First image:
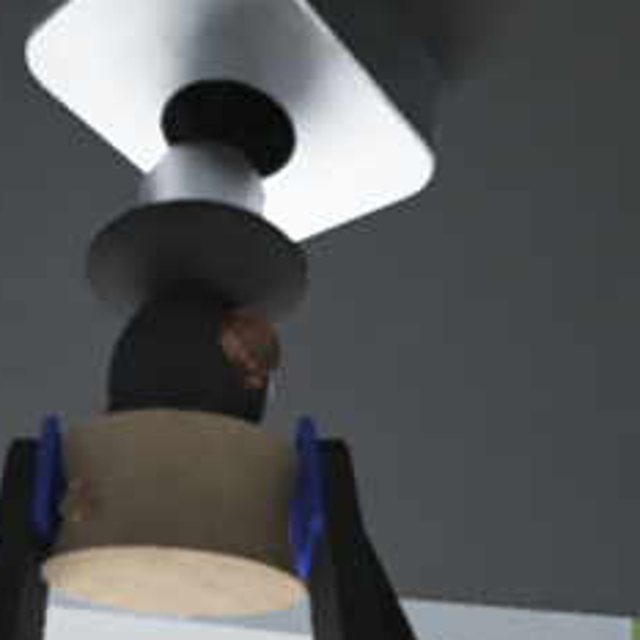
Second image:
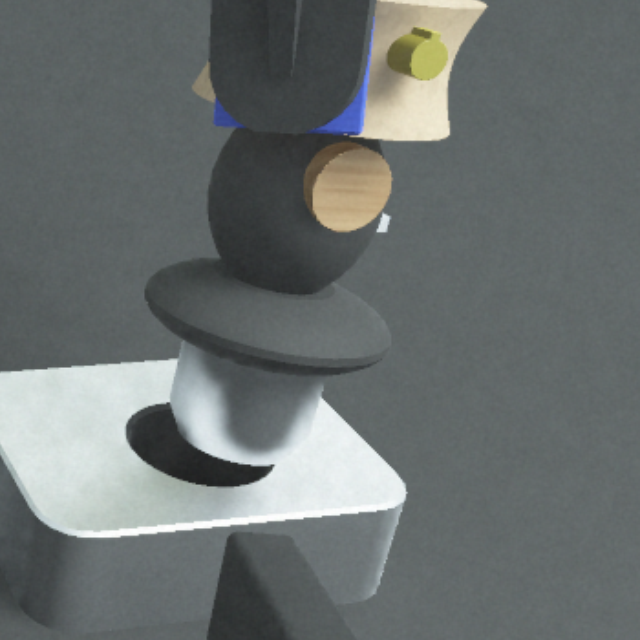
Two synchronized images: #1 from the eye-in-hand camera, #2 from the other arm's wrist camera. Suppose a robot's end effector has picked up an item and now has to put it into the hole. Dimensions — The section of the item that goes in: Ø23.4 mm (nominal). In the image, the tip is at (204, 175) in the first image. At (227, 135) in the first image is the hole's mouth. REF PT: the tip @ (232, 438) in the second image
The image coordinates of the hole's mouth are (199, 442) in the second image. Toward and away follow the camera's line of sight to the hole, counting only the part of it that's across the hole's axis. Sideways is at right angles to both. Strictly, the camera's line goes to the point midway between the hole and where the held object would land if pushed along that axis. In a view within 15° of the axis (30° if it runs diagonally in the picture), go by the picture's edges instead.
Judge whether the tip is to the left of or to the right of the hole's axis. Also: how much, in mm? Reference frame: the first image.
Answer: 2.1 mm left
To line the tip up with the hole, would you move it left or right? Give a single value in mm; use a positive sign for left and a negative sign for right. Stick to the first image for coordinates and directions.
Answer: -2.1
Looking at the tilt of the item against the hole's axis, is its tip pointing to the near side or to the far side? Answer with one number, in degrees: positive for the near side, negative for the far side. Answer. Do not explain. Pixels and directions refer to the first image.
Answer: -2
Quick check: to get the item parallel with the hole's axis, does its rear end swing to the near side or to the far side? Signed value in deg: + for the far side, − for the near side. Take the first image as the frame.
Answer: 2
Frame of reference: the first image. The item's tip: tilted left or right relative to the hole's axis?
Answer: Left
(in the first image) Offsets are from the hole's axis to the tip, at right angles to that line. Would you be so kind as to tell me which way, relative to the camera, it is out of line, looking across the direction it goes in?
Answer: Away from the camera
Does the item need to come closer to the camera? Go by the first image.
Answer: Yes.
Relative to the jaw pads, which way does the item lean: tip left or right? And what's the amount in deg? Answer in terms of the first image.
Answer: 4° right
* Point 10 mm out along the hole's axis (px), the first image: (216, 176)
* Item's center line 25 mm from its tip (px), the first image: (195, 285)
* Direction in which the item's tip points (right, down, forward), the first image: [0.08, -0.89, 0.44]
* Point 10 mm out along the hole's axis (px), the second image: (209, 395)
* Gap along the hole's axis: 5.1 mm
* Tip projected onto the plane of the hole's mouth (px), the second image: (227, 462)
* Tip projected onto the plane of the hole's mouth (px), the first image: (210, 155)
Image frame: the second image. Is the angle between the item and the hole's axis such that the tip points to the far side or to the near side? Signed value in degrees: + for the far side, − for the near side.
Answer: -9
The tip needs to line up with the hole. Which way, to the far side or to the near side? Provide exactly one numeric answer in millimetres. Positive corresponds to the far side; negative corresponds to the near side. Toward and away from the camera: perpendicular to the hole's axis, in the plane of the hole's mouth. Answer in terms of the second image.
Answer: 4.3
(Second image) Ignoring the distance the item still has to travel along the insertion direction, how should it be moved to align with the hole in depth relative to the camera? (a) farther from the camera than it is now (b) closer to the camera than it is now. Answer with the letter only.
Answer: a
